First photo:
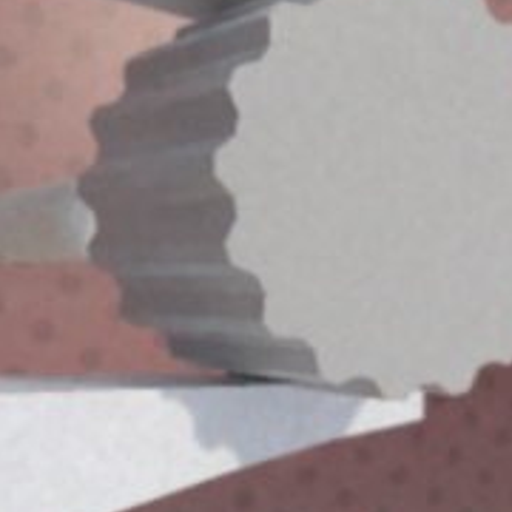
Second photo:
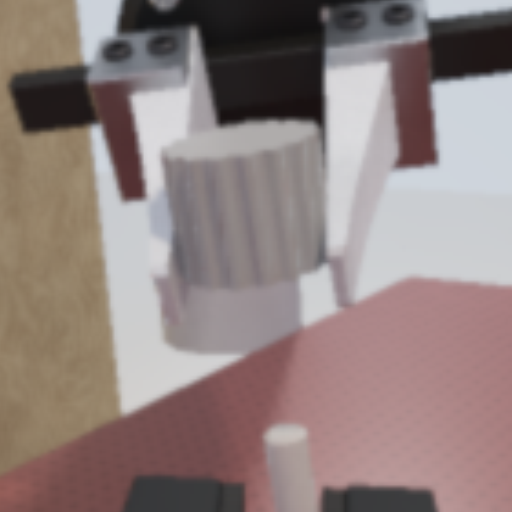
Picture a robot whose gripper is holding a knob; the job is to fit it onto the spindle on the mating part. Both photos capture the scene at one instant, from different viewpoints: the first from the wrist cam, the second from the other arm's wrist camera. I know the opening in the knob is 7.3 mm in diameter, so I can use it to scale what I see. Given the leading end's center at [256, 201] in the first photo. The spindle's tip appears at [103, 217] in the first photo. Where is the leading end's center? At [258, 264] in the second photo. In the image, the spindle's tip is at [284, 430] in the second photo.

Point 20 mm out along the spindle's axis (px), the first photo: [204, 206]
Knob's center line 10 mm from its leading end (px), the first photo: [333, 193]
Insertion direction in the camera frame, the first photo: [-0.63, -0.05, 0.77]
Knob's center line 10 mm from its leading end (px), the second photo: [248, 200]
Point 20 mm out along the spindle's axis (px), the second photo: [266, 313]
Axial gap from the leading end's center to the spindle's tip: 0.0280 m
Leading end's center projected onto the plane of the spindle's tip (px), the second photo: [284, 430]
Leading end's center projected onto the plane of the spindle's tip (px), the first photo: [104, 218]

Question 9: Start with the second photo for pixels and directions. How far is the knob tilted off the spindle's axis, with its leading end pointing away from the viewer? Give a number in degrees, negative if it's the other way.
0

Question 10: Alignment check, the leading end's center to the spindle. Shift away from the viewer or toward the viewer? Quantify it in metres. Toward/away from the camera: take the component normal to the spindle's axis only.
0.0000 m

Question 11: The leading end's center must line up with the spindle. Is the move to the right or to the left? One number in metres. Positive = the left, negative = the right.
-0.0001

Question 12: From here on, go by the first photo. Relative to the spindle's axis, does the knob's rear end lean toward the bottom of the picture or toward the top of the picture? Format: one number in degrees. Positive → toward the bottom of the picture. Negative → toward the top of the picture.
0
